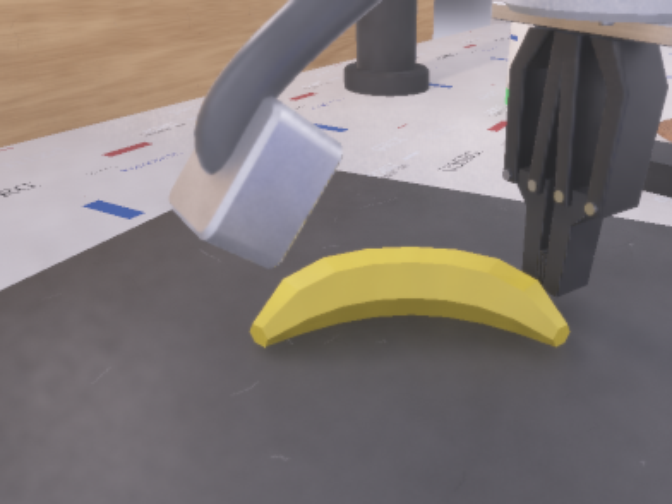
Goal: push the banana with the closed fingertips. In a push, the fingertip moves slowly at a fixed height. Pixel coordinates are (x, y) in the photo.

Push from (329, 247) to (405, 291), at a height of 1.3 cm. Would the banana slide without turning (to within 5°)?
No
